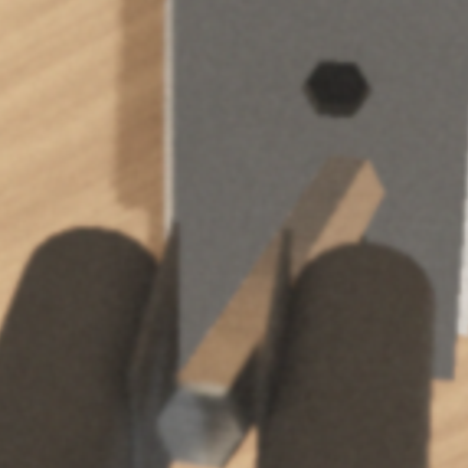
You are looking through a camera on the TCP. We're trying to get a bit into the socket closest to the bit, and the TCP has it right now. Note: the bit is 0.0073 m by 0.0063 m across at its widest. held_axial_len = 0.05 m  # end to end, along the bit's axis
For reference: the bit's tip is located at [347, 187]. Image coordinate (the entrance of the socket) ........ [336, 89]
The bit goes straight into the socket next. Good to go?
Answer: Not yet. Swing the bit's tail end 11 degrees right and 11 degrees away from the camera, pivoting on its leading end. Move the bit 2 mm left. Then slide it straight in.
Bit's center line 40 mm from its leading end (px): [236, 367]
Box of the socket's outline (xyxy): [302, 60, 370, 117]
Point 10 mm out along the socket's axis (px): [332, 137]
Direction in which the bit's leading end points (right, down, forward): [0.16, -0.14, 0.98]
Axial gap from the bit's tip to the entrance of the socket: 19 mm
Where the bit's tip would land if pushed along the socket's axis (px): [354, 90]
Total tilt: 15 degrees
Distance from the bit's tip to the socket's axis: 2 mm
